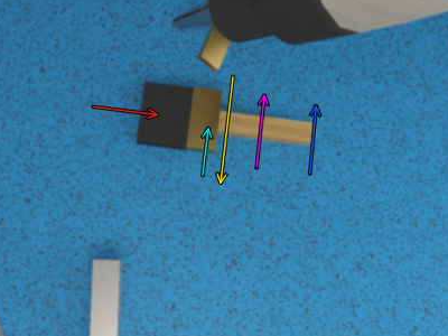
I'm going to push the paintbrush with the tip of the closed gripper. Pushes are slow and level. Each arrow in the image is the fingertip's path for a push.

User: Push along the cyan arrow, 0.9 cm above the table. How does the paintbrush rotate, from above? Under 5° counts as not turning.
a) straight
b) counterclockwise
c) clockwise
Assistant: a

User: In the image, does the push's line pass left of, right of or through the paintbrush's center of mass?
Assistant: Through it

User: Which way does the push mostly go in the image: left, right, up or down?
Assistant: up
